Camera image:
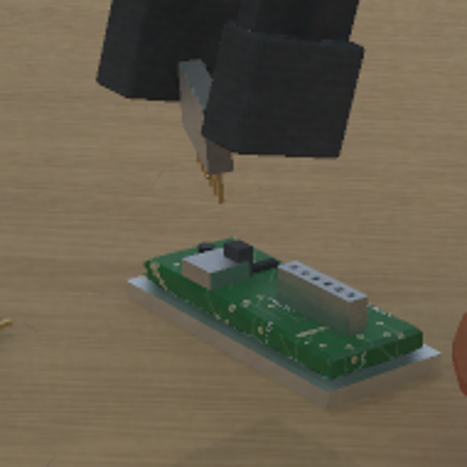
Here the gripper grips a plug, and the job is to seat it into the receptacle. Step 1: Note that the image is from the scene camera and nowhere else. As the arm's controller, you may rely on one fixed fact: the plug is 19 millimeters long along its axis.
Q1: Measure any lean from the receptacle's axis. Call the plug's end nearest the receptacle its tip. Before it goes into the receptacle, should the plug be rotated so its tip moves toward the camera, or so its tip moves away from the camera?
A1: It should be rotated so its tip moves toward the camera.
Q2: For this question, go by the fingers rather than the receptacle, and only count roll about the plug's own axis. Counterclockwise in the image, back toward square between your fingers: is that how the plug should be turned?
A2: Yes
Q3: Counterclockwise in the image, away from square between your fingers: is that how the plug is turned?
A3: No
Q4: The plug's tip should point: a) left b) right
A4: a
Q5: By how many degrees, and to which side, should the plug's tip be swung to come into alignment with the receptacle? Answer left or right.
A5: 4.0 degrees, left
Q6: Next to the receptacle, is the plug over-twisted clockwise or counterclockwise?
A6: clockwise
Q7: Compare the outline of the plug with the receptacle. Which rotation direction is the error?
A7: Clockwise
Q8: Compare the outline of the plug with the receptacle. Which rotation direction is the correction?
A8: Counterclockwise
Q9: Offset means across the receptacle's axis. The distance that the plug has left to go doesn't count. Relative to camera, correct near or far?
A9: Far
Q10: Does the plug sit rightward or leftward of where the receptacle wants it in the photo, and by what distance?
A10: Leftward, 21.1 mm
